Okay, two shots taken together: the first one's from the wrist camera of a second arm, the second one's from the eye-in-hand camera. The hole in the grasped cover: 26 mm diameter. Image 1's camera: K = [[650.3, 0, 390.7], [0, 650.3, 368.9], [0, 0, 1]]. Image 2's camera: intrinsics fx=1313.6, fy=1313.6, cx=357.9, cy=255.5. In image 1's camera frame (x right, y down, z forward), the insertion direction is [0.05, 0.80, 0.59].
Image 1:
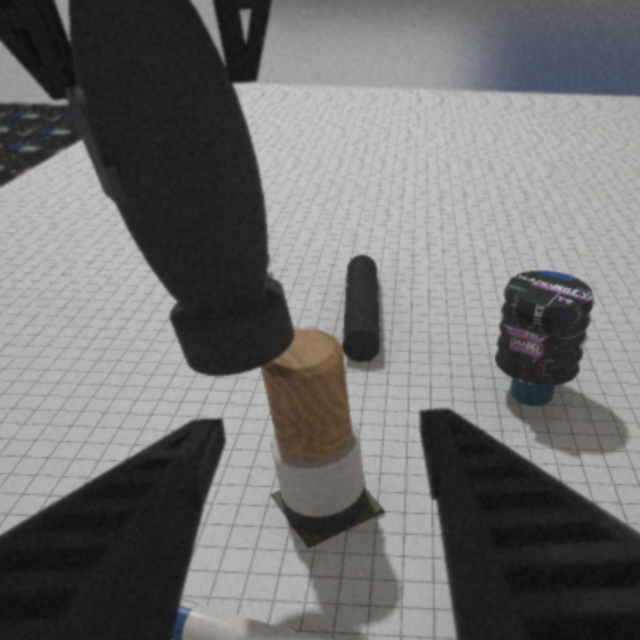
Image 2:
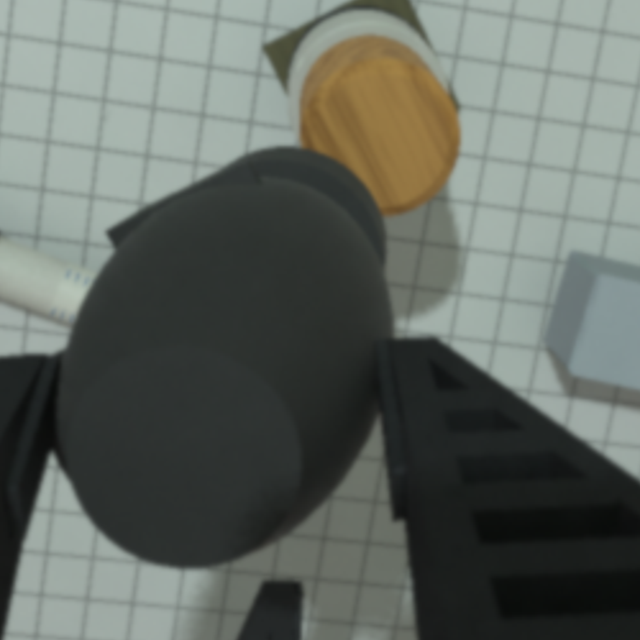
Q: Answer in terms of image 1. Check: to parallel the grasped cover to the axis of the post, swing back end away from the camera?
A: No
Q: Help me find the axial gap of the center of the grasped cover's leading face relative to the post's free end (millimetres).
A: 12 mm
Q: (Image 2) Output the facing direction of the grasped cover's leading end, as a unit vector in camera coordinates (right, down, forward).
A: [0.05, -0.22, 0.98]
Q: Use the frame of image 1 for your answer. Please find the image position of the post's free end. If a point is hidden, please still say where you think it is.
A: (300, 347)
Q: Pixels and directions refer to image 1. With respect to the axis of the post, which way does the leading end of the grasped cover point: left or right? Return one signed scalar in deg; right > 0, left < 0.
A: 5
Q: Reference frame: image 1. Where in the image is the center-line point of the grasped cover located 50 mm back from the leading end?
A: (178, 156)
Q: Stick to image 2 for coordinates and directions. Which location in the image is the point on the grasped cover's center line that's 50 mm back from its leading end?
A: (240, 342)
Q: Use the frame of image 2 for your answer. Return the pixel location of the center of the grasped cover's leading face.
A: (287, 245)
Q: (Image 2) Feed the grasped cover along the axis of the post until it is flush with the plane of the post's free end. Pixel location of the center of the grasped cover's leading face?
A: (287, 225)
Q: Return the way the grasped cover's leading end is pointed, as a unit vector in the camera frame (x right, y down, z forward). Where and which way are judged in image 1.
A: [0.15, 0.82, 0.55]
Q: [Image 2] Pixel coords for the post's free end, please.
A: (381, 141)
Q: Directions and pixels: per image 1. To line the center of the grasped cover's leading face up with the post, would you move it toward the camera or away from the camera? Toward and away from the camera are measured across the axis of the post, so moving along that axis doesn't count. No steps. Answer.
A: Away
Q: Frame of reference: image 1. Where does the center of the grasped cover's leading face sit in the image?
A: (241, 345)
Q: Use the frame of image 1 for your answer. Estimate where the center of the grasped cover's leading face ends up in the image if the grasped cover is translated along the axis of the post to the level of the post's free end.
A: (249, 379)
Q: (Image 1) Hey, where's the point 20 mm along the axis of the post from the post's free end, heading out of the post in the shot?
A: (290, 287)
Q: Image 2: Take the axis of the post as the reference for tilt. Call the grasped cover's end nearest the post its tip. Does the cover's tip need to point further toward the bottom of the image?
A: No
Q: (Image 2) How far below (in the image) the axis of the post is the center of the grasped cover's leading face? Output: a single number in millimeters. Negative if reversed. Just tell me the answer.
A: 13
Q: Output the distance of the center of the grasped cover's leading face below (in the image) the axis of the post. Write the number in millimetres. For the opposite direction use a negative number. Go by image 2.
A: 13
